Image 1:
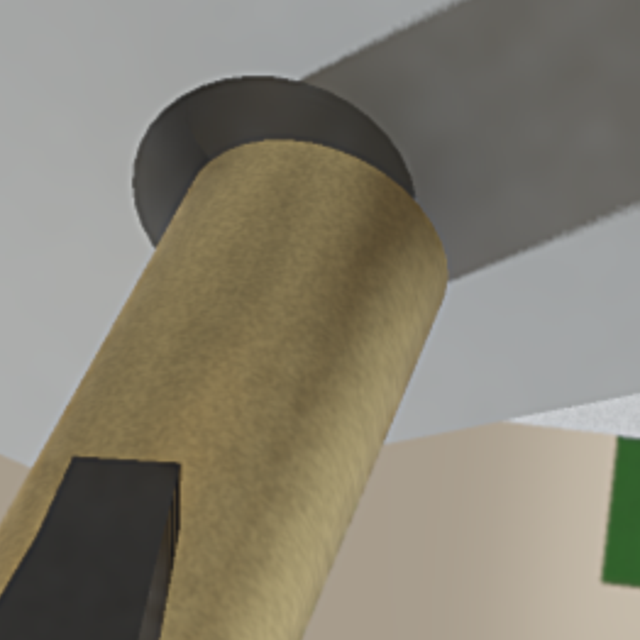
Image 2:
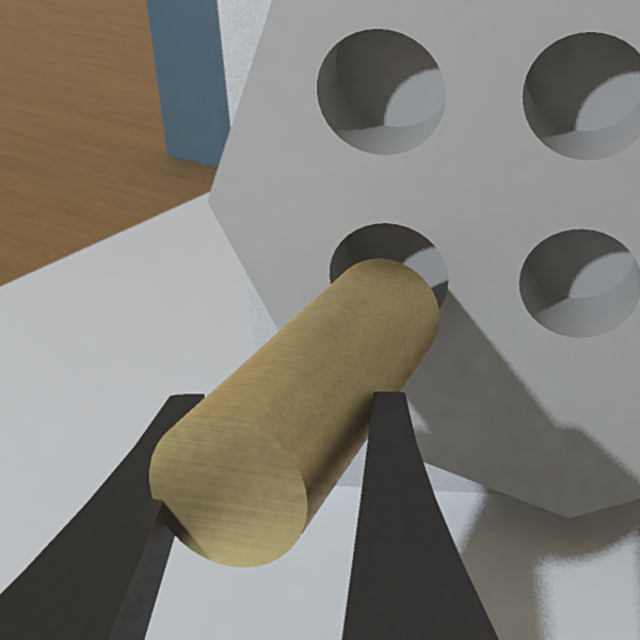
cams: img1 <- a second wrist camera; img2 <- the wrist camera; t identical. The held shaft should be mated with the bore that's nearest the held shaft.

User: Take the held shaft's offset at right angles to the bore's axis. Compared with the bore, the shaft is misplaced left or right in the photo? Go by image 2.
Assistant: Right
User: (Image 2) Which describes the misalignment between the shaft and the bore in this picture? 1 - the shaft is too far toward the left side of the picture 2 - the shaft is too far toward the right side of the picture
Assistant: 2
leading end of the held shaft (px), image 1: (315, 249)
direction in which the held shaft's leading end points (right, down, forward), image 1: [0.24, -0.65, 0.72]
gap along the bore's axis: 5.4 mm
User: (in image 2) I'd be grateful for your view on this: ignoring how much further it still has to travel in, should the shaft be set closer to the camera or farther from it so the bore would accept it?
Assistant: closer
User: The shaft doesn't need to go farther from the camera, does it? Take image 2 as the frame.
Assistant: No, it doesn't.
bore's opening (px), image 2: (388, 278)
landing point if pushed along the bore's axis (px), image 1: (328, 207)
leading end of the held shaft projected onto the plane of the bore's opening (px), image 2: (389, 298)
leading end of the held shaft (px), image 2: (384, 313)
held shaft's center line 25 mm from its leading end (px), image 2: (332, 372)
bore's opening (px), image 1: (274, 200)
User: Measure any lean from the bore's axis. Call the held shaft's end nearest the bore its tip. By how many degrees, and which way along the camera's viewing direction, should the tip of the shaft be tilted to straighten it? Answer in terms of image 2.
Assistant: 5.3° toward the camera
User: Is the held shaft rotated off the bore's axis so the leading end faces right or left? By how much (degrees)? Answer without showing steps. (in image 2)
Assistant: 10.2° right
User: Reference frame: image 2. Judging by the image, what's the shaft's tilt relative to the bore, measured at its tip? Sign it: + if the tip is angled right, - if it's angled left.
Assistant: 10.2°
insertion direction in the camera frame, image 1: [0.09, -0.56, 0.82]
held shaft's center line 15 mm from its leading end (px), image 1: (243, 397)
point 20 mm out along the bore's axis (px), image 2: (368, 336)
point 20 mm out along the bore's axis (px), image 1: (216, 367)
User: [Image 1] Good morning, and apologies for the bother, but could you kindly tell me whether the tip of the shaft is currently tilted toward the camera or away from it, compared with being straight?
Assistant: Toward
